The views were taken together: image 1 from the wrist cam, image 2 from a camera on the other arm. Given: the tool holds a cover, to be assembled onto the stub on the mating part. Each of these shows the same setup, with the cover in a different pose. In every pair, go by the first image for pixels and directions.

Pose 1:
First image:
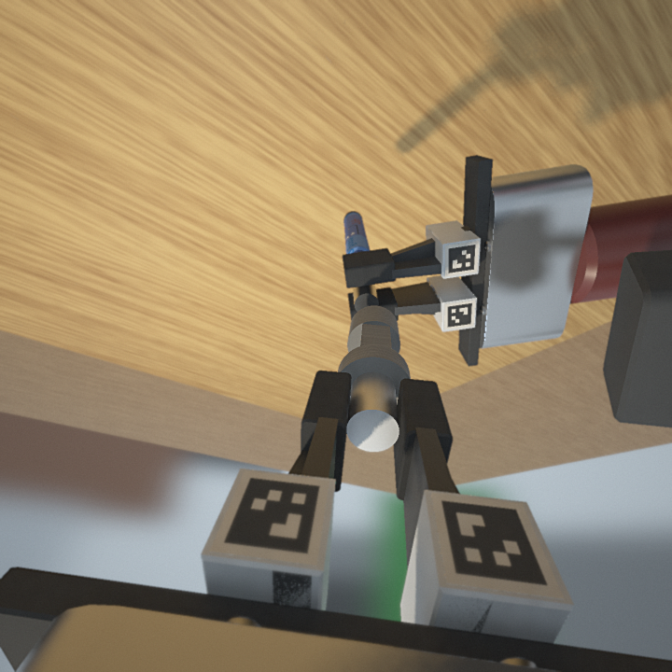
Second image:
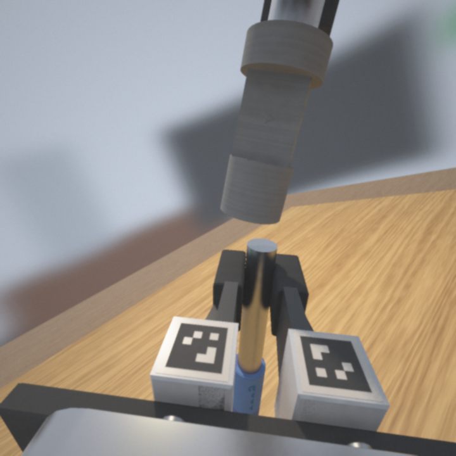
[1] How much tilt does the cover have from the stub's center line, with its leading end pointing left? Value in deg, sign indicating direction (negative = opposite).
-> -4

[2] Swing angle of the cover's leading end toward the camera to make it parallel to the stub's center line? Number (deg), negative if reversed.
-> 8

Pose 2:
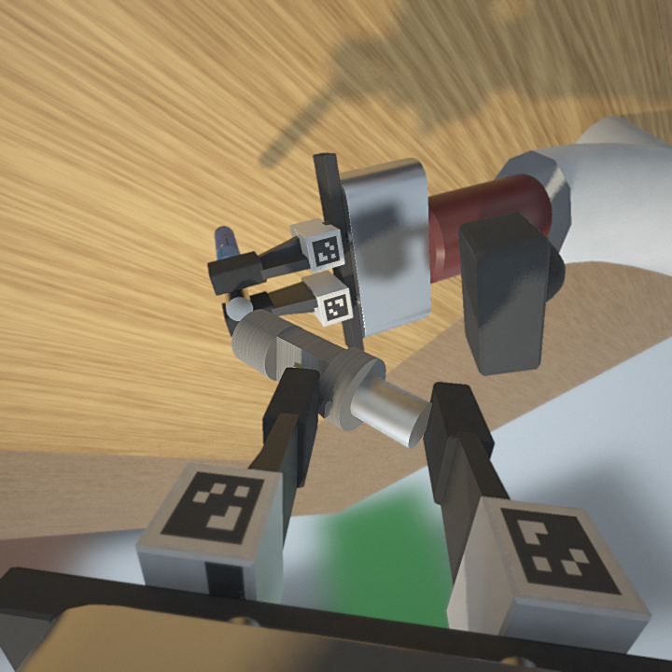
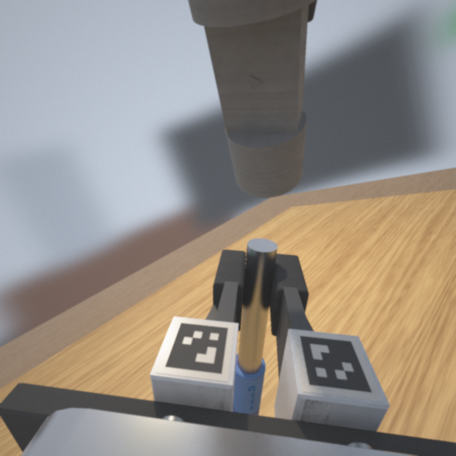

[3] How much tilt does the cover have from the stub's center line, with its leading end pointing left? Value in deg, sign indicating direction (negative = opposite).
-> 32

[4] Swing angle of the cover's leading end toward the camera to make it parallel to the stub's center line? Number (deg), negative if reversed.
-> -9
